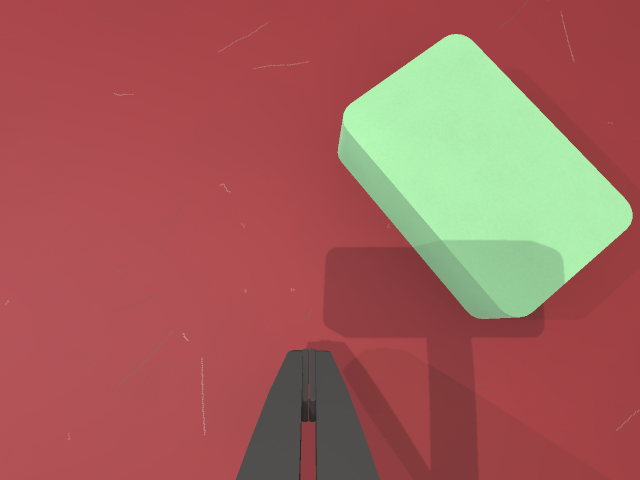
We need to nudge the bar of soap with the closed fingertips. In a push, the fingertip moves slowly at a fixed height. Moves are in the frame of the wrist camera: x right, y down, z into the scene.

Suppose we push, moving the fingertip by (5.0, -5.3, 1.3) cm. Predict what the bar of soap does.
It slides along with almost no turn.

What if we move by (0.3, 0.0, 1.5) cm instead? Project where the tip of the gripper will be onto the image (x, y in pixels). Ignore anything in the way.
(318, 346)
